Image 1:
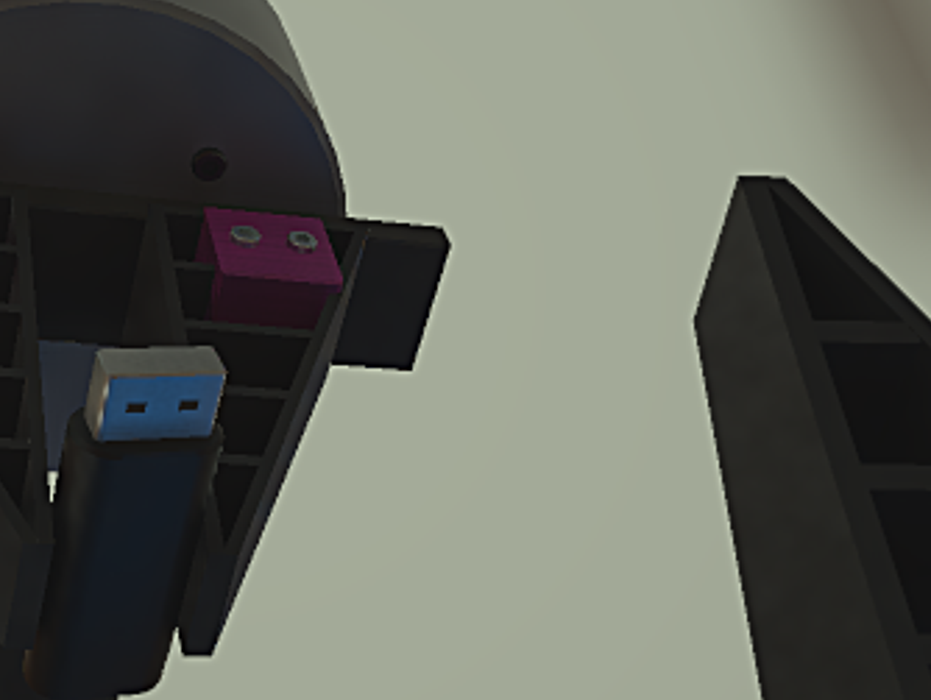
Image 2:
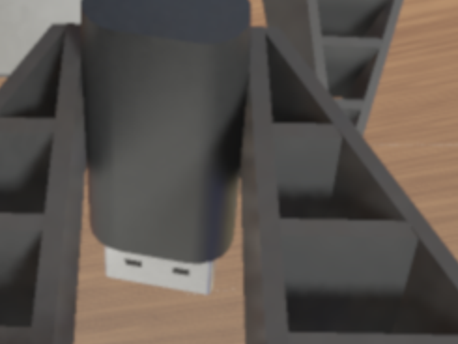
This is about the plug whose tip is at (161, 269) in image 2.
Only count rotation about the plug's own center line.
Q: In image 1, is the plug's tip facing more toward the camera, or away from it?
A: Toward

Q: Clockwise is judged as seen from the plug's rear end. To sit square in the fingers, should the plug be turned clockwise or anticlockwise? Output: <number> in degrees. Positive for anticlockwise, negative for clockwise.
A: +10.9

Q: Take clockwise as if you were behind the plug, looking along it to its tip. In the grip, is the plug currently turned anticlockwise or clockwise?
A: Clockwise

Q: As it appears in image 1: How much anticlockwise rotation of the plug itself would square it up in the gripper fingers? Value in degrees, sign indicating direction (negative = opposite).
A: -10.9

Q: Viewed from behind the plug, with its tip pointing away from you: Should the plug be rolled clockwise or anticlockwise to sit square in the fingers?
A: Anticlockwise
